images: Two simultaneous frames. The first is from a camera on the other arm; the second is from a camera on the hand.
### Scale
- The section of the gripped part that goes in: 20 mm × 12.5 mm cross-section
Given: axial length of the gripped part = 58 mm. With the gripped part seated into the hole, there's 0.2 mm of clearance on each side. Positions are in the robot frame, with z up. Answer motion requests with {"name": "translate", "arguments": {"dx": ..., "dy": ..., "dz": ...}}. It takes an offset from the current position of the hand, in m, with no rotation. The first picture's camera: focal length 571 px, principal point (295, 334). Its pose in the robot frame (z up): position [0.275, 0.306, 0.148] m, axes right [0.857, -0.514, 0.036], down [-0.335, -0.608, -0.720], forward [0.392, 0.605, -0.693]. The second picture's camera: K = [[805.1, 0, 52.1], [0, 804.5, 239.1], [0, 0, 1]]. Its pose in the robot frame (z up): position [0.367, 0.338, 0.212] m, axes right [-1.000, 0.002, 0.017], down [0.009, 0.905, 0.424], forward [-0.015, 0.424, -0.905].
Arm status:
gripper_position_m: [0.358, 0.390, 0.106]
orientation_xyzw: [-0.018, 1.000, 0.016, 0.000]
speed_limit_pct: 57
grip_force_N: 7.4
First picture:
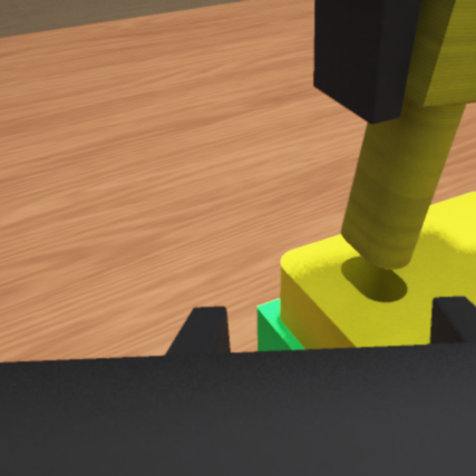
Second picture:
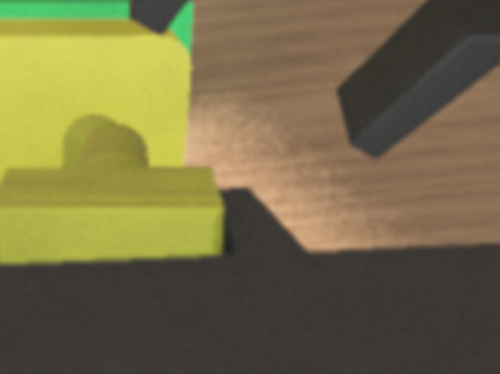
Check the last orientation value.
[-0.018, 1.000, 0.016, 0.000]
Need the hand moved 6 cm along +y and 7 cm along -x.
{"name": "translate", "arguments": {"dx": -0.070, "dy": 0.060, "dz": 0.000}}
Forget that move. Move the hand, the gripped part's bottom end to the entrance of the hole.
{"name": "translate", "arguments": {"dx": 0.003, "dy": 0.002, "dz": -0.012}}
